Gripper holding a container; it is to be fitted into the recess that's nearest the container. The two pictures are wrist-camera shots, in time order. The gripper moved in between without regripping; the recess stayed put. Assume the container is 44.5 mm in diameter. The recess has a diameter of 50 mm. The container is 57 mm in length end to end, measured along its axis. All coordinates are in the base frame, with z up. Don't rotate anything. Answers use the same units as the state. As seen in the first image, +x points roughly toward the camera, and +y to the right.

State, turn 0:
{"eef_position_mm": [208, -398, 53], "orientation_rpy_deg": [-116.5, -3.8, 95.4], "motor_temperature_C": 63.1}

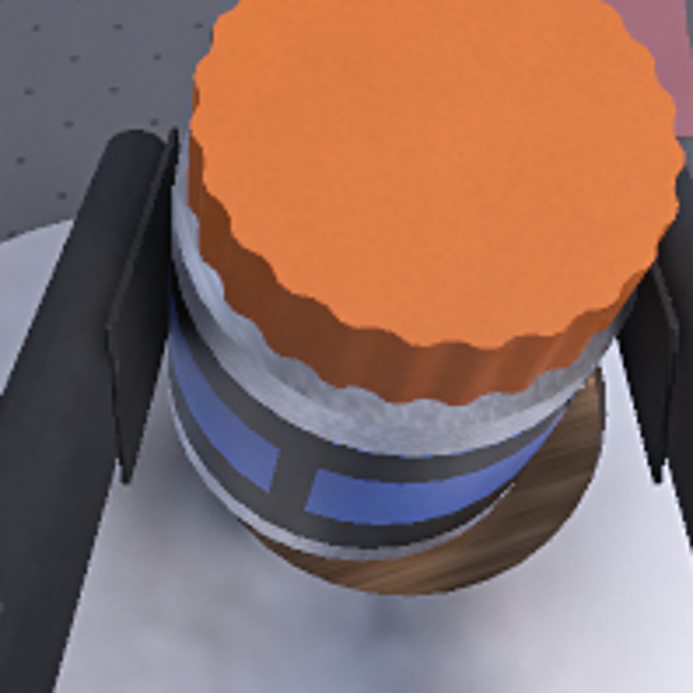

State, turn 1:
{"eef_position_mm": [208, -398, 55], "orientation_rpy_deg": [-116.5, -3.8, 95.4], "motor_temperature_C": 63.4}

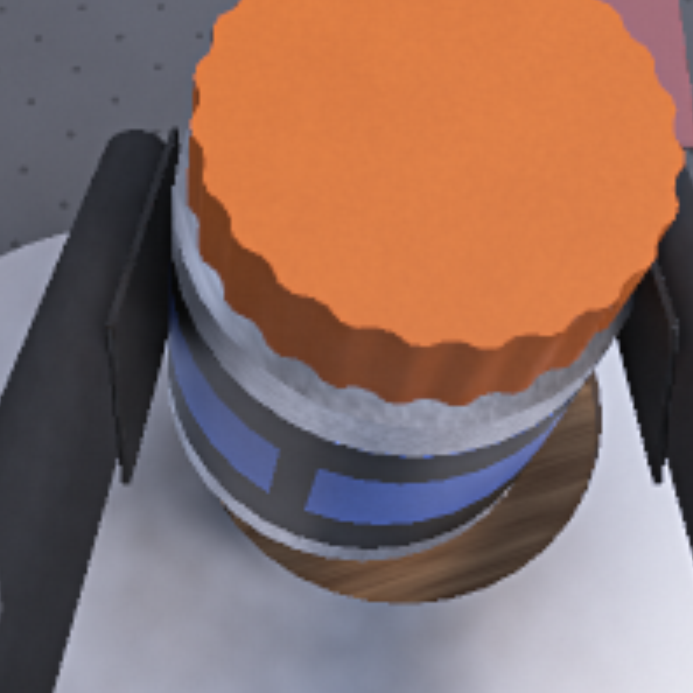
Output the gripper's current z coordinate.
55

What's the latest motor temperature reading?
63.4 C

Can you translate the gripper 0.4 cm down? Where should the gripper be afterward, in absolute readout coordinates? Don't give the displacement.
[208, -398, 51]

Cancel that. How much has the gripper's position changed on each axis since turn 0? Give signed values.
[0, 0, 2]
